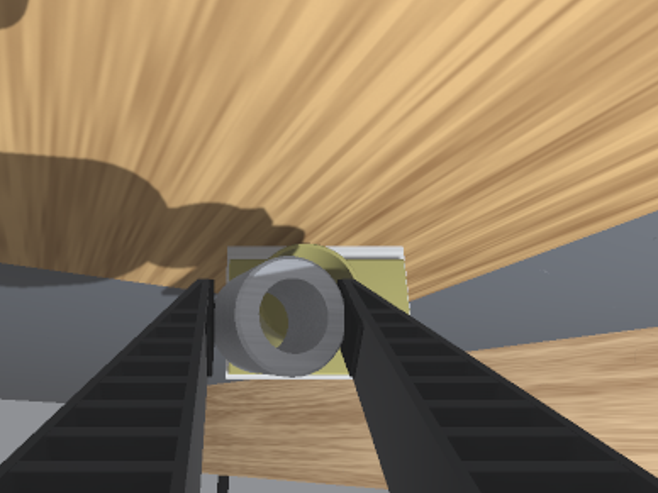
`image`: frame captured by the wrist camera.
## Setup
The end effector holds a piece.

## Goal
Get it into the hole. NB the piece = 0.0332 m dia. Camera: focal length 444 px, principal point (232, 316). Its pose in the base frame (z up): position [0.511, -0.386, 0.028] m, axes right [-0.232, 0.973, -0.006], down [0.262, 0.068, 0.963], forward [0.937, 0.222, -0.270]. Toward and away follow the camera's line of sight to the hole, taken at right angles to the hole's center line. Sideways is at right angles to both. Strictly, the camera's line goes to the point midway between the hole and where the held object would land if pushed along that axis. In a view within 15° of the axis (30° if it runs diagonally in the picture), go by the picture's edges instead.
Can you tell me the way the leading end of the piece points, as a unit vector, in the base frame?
[0.98, -0.07, -0.18]

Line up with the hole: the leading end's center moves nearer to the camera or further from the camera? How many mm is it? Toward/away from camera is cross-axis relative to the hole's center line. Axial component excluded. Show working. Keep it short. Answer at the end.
Leading end at (259, 322), hole at (308, 291)
Gap along the axis ≈ 7.1 mm
Pushed straight in, it lands at (258, 327)
Its miss has a component of 50.5 px nearer to the camera
Scale that way ≈ 2.76 px/mm
Offset = 50.5 / 2.76 = 18.3 mm
Final answer: further, 18.3 mm

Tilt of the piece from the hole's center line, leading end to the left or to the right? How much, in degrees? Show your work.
Leading end at (259, 322)
20 mm back along its center line: (284, 317)
If it were straight, that would be at (263, 303)
The difference has a component of 24.9 px to the right
At about 3.55 px/mm, that's 24.9 / 3.55 = 7.0 mm
Its rear end leans asin(7.0 / 20) = 20° that way, so its leading end points to the left
Final answer: left, 20°

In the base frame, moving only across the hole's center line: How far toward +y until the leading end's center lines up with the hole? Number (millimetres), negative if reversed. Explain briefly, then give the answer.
Move to the right ≈ 11.8 mm, along [-0.22, 0.91, 0.35]
Move further from the camera ≈ 18.3 mm, along [-0.08, 0.34, -0.94]
y: 11.8 × 0.91 + 18.3 × 0.34 = 17.0 mm
Final answer: 17.0
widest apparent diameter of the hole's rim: 98 px
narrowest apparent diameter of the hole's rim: 90 px
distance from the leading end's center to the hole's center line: 21.8 mm
